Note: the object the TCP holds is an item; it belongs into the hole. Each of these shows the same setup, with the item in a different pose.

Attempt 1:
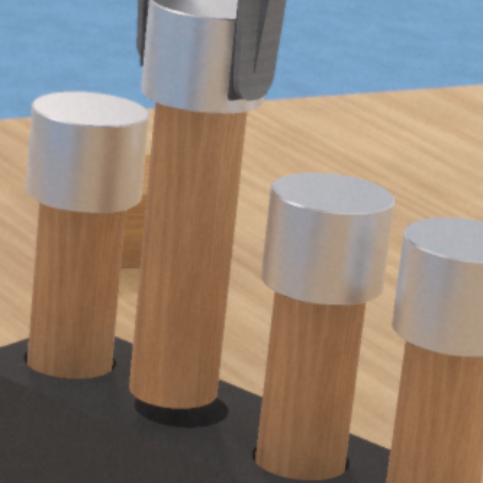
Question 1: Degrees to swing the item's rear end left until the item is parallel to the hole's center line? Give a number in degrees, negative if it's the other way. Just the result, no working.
0
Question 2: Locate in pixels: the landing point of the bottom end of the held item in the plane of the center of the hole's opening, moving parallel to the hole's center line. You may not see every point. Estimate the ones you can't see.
(170, 415)
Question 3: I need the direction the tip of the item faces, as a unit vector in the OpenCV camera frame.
[-0.13, 0.94, 0.32]
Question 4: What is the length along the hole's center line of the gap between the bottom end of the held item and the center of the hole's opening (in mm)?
8.2

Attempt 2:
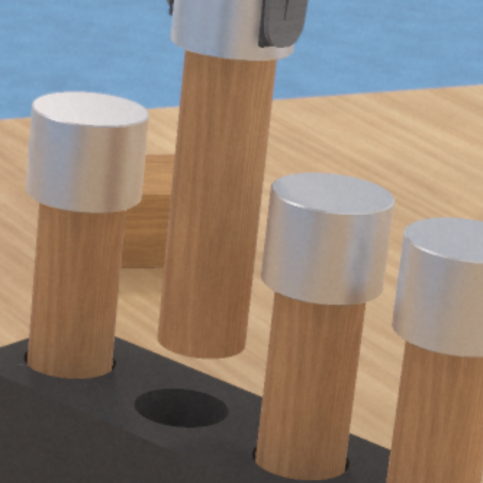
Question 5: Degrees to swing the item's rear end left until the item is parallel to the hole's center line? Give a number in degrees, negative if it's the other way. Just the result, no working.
0
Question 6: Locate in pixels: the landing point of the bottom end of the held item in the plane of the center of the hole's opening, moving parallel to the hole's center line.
(194, 413)
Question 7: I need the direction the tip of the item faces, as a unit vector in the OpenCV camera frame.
[-0.13, 0.94, 0.32]
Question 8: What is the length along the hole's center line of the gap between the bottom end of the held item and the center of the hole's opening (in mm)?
23.6

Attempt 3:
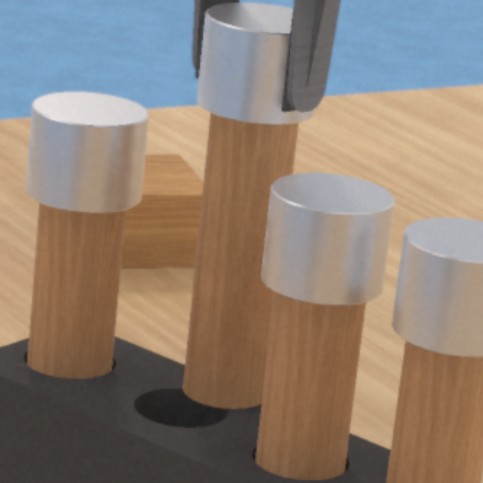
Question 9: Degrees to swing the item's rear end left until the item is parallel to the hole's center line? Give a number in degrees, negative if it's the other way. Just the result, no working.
0
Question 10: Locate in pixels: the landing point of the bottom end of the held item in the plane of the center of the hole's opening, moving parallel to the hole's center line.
(225, 392)
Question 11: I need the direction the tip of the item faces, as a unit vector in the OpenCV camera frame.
[-0.13, 0.94, 0.32]
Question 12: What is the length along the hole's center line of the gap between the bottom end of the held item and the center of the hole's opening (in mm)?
0.6

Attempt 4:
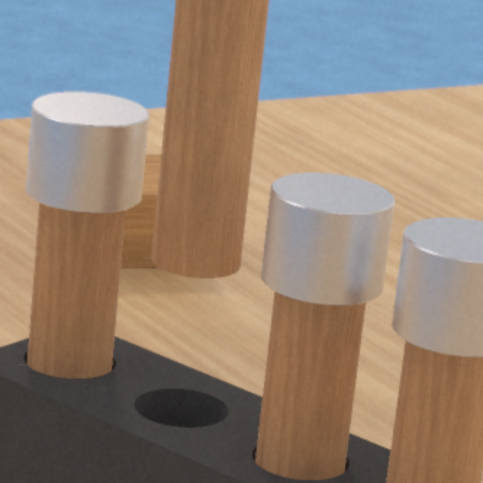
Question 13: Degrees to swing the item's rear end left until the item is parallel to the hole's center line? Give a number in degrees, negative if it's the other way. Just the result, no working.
0
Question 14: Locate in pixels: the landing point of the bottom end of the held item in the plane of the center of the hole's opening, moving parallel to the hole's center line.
(181, 407)
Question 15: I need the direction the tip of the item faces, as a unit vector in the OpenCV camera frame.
[-0.13, 0.94, 0.32]
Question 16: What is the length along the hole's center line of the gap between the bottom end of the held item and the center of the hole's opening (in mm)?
47.5

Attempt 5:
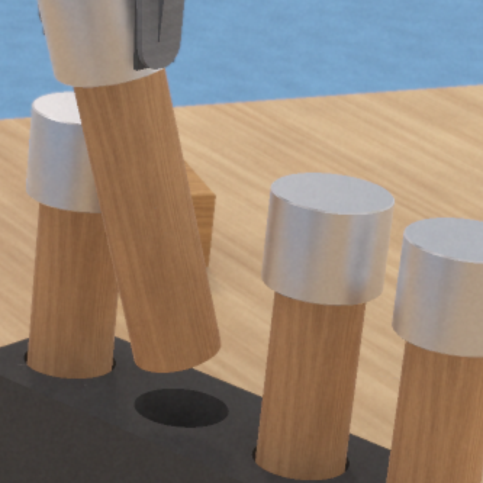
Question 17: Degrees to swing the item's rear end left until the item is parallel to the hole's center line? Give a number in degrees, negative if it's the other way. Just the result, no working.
-16
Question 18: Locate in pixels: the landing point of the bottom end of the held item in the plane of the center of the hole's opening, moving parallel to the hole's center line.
(171, 412)
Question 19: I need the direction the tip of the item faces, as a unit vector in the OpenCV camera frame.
[0.14, 0.90, 0.41]
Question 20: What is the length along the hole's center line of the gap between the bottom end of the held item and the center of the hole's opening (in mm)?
20.4
